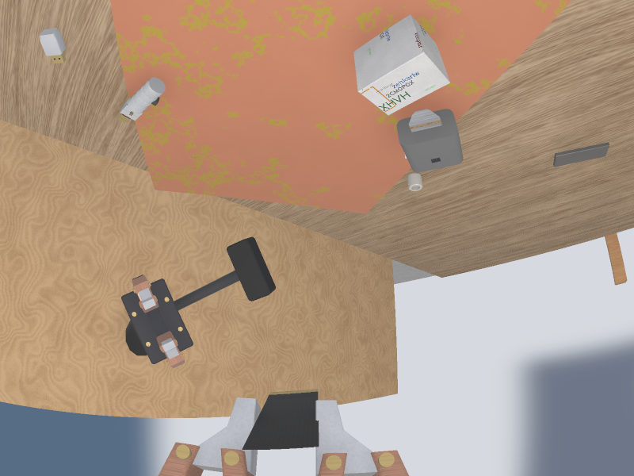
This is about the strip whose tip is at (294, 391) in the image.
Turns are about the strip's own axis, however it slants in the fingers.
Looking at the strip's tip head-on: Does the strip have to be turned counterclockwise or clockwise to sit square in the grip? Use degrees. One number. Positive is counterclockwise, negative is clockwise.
6

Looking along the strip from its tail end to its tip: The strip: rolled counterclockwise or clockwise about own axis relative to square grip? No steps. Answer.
counterclockwise

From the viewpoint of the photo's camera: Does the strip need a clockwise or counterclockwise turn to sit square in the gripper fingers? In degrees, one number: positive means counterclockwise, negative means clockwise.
-6
